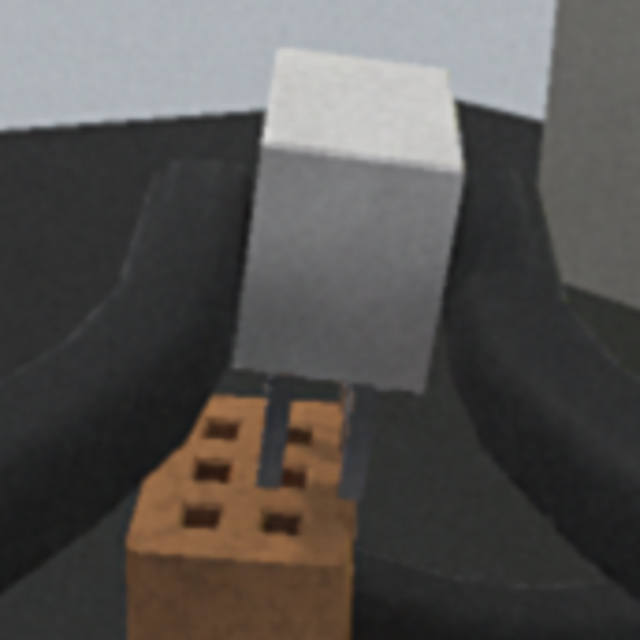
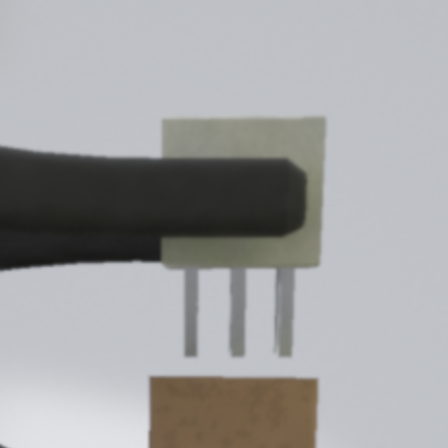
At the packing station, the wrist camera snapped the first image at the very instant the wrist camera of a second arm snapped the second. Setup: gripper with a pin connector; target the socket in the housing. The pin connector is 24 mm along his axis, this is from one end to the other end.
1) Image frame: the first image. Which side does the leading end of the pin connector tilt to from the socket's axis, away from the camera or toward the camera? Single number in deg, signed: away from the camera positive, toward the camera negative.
+1
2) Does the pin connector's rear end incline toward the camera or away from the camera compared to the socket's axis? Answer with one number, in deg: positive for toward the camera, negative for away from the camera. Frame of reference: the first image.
+1
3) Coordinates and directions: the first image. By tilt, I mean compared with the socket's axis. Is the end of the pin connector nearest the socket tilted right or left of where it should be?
left
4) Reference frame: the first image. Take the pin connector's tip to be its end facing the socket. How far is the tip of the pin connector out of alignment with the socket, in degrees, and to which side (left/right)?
6 degrees, left
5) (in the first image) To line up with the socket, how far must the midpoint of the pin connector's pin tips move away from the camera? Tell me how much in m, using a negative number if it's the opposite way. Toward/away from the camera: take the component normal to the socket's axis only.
0.0000
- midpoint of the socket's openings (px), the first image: [250, 472]
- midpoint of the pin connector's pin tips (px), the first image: [311, 442]
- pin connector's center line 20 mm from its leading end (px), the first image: [354, 161]
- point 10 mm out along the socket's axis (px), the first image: [252, 338]
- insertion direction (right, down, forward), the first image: [-0.01, 0.93, 0.37]
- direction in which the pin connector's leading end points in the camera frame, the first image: [-0.12, 0.92, 0.38]
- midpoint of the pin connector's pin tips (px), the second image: [236, 354]
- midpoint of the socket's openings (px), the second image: [233, 376]
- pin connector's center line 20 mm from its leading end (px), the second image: [240, 164]
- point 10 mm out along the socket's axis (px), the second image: [235, 289]
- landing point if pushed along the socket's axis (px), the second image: [235, 376]
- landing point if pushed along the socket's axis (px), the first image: [310, 474]
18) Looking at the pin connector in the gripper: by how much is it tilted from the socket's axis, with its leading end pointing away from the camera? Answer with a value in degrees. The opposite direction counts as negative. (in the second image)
+6
